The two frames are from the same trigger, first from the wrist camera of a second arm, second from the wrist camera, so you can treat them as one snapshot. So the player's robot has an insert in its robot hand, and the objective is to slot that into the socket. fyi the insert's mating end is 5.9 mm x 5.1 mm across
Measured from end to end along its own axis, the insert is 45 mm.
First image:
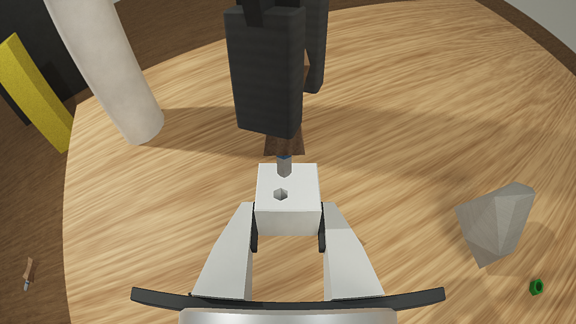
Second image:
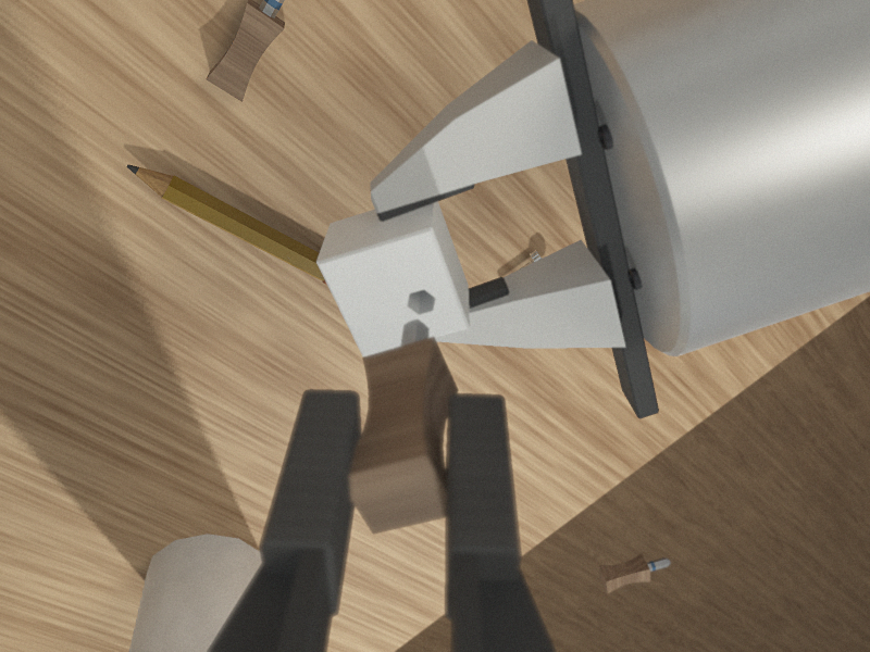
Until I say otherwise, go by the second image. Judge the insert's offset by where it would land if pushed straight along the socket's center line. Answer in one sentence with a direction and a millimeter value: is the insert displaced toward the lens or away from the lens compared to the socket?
It is displaced 1.5 mm toward the lens.
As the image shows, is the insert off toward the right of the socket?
No
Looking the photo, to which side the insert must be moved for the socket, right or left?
Right
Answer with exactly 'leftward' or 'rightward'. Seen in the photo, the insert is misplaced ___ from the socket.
leftward
